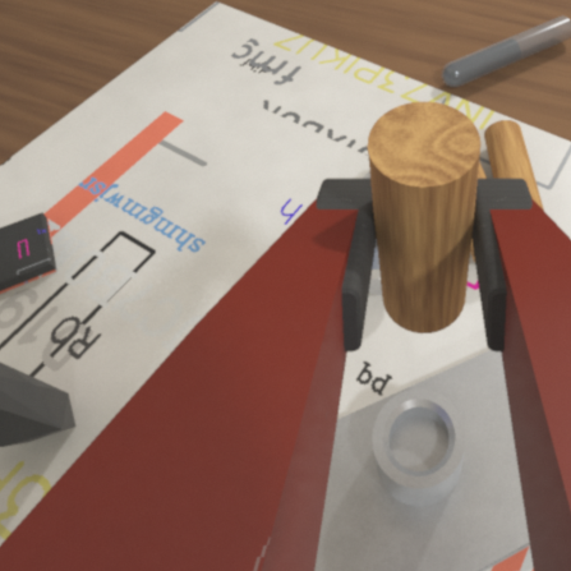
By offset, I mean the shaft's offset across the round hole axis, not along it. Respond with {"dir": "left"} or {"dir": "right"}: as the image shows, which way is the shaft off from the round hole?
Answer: {"dir": "right"}

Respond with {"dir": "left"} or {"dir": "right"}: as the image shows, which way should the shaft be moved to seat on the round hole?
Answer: {"dir": "left"}

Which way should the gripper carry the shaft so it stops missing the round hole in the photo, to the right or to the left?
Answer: It should carry it to the left.

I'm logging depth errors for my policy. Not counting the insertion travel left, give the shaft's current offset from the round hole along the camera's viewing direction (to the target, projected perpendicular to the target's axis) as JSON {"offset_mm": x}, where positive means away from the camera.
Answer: {"offset_mm": 3.3}

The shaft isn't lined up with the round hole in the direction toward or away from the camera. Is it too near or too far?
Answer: Too far

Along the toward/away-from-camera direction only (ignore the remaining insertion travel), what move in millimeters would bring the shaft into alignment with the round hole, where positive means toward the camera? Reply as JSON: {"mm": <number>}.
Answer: {"mm": 3.3}
